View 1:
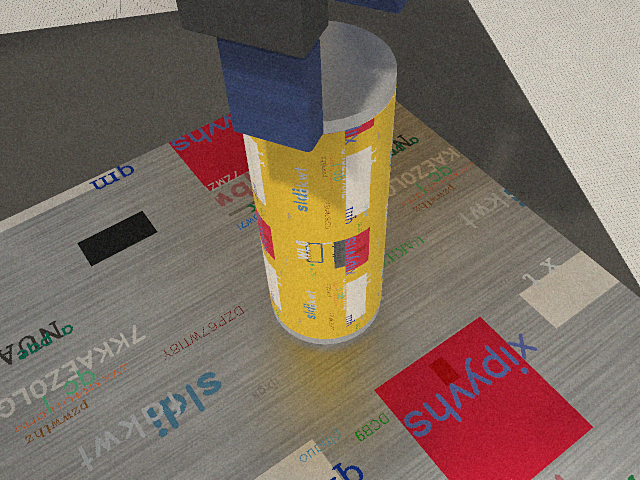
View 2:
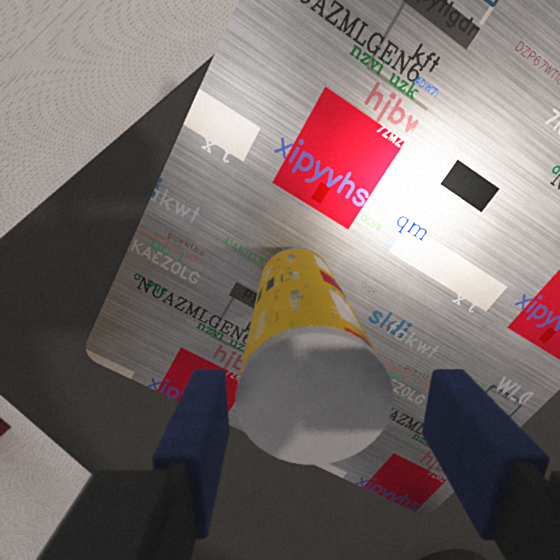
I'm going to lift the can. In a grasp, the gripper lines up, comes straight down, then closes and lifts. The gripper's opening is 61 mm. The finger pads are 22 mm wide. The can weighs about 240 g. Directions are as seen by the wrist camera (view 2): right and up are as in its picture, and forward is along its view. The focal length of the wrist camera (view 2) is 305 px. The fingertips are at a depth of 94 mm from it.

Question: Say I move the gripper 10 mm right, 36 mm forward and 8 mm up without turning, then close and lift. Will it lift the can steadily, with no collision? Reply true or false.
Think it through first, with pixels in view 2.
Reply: Open fingertips: (266, 349) and (409, 349)
Their height above the table: 104 mm
Way in: a finger hits the can at (260, 424).
Answer: false

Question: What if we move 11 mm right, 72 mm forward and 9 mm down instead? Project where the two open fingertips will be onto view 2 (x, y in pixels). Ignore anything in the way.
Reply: (270, 366) and (382, 366)
